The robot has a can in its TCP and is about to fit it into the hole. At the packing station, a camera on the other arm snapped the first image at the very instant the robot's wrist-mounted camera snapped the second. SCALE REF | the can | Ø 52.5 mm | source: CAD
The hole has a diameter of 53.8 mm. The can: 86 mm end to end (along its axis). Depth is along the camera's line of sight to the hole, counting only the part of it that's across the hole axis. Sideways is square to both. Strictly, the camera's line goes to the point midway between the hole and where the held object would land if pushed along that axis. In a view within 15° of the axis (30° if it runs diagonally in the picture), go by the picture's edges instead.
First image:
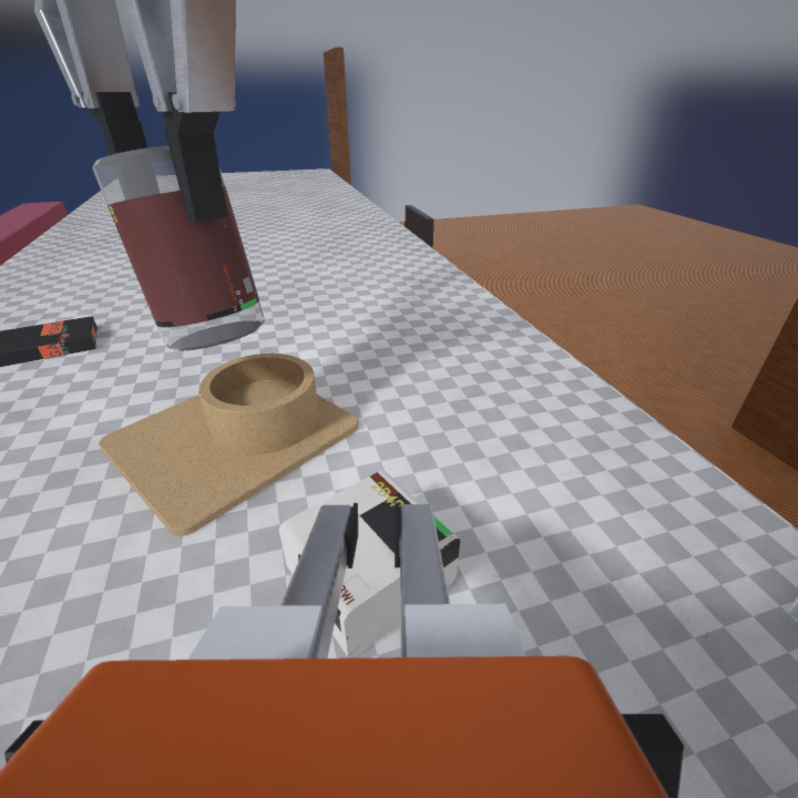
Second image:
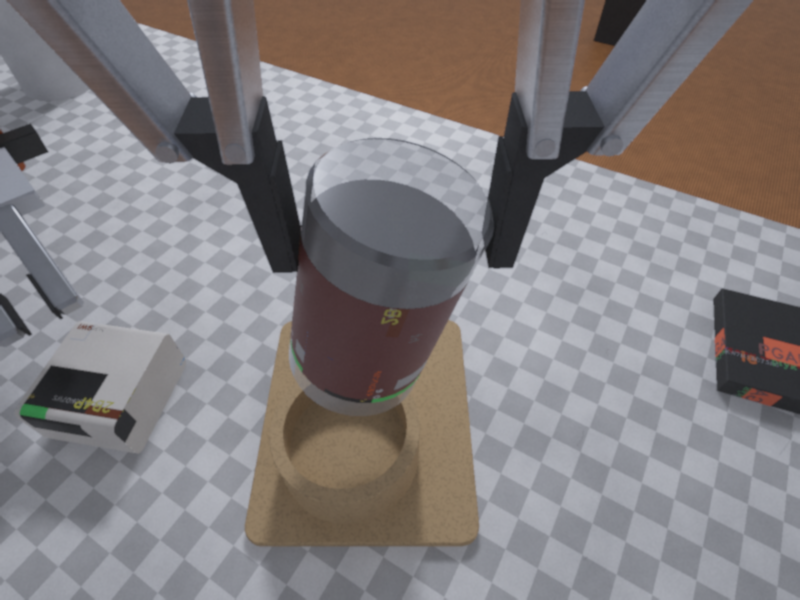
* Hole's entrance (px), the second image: [345, 425]
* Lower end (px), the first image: [217, 334]
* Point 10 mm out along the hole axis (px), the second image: [343, 415]
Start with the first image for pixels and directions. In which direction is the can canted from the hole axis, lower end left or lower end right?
Right
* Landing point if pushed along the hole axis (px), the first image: [230, 385]
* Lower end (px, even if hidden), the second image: [355, 357]
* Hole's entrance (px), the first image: [258, 379]
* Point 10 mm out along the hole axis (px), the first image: [254, 364]
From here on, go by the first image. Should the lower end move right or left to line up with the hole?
Right
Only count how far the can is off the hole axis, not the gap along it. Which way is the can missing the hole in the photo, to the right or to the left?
It's missing it to the left.
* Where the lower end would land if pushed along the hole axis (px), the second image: [360, 395]
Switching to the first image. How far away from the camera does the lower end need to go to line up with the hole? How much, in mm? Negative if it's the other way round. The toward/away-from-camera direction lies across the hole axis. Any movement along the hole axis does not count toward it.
1.0
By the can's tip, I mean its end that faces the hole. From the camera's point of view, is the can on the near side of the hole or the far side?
The near side.
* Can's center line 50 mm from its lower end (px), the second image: [379, 277]
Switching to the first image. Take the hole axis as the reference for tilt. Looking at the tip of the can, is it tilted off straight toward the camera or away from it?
Toward
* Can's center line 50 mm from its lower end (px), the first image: [183, 237]
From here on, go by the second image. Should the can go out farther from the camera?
No
